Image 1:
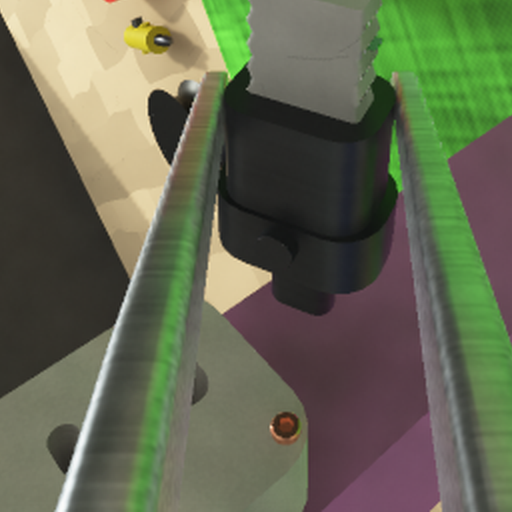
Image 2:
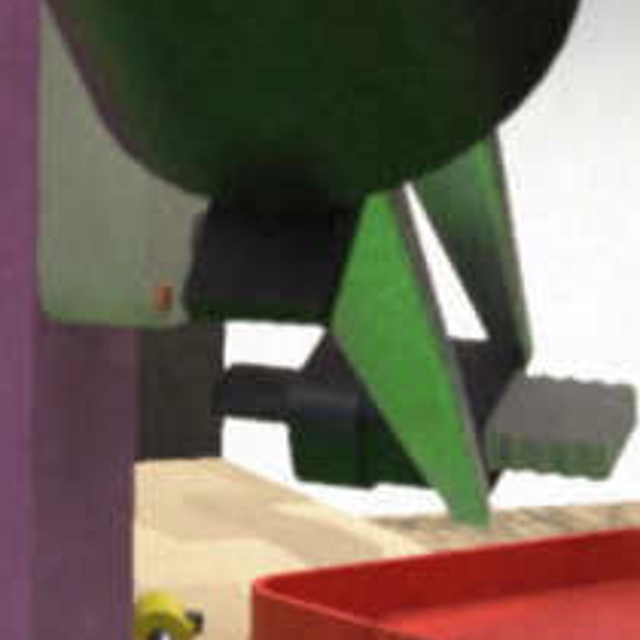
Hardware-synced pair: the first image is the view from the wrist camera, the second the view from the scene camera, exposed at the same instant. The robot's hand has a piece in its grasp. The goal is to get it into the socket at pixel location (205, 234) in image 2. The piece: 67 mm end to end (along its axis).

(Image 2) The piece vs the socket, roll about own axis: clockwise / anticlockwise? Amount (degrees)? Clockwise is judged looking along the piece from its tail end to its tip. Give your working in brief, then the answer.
Across its tip, its midline runs from (222, 373) to (226, 403)
Matched to the socket, that would run from (225, 371) to (223, 406)
So it's rolled about 25° anticlockwise
=> Anticlockwise, 25 degrees
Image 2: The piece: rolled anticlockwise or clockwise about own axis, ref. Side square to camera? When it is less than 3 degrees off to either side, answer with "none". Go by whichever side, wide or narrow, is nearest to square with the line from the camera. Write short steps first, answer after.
Across its tip, its midline runs from (222, 373) to (226, 403)
Square to the camera, that would run from (226, 371) to (222, 406)
So it's rolled about 35° anticlockwise
=> Anticlockwise
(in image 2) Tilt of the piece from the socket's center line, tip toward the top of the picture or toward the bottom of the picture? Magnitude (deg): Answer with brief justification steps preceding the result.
Tip at (224, 388)
50 mm back along its center line: (518, 421)
If it were straight, that would be at (519, 410)
The difference has a component of 10.7 px toward the bottom of the picture
At about 6.29 px/mm, that's 10.7 / 6.29 = 1.7 mm
Its tail end leans asin(1.7 / 50) = 2° that way, so its tip points toward the top of the picture
=> Up, 2 degrees
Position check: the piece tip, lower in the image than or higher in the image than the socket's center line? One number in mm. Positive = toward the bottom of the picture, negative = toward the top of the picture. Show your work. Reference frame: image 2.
Tip at (224, 388), socket at (205, 234)
Gap along the axis ≈ 6.1 mm
Pushed straight in, it lands at (189, 386)
Its miss has a component of 152.7 px toward the bottom of the picture
Scale that way ≈ 6.07 px/mm
Offset = 152.7 / 6.07 = 25.2 mm
=> +25.2
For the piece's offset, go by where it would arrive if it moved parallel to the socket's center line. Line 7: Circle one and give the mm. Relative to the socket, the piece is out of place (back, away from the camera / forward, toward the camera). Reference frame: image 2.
Forward, toward the camera, 2.4 mm
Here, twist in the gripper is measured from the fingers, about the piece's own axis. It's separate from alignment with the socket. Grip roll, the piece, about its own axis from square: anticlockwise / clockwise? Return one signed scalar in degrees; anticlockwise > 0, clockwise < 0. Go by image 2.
-24
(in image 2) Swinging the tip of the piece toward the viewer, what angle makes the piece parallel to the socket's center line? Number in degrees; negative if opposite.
0
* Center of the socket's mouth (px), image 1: (176, 373)
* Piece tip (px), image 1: (302, 297)
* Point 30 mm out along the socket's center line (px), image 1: (160, 258)
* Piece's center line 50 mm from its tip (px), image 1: (311, 80)
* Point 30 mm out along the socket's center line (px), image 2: (379, 244)
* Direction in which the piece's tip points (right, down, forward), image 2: [-0.89, -0.12, 0.44]
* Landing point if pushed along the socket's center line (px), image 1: (302, 318)
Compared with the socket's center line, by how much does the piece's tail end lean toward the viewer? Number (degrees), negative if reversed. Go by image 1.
-1
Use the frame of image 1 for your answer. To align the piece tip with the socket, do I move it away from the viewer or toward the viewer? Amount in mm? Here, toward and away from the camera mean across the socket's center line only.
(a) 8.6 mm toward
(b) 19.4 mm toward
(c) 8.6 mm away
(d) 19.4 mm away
a
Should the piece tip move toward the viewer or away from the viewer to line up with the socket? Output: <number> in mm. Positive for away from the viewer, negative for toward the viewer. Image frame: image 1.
-8.6
